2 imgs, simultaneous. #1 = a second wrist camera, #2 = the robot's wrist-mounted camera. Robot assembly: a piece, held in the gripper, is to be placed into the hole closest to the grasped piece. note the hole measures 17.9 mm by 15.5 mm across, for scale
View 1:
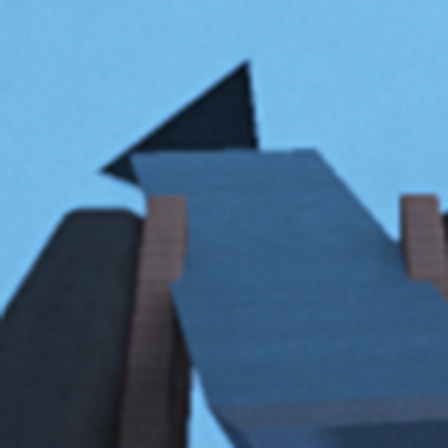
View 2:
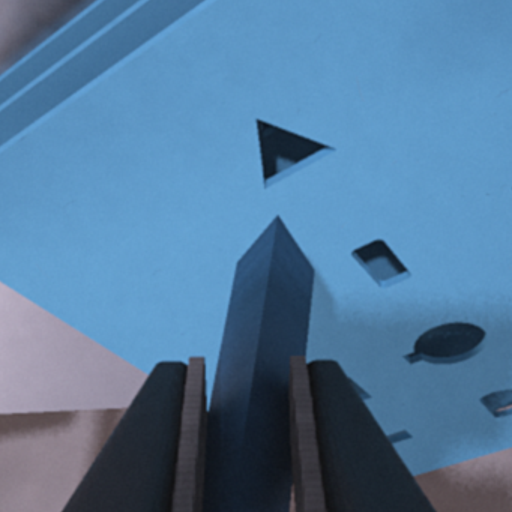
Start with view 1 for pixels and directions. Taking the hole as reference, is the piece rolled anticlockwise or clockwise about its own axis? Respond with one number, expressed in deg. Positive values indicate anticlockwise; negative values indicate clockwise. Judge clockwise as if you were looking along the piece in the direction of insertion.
-36
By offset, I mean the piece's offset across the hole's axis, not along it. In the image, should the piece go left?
Yes
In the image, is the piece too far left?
No
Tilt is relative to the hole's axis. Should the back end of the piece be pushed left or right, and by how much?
Left, 8°
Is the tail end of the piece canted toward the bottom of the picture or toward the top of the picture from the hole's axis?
Down
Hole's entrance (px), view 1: (205, 160)
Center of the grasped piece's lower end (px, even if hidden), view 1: (223, 201)
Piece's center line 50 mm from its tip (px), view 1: (320, 394)
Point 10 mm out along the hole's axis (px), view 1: (200, 175)
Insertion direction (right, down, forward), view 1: [-0.06, -0.17, 0.98]
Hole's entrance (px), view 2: (286, 153)
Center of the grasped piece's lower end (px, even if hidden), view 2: (277, 246)
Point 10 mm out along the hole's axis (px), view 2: (287, 188)
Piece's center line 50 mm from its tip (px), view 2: (239, 495)
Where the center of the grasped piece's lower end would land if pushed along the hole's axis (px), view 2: (273, 153)
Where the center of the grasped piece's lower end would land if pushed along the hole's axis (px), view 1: (232, 160)
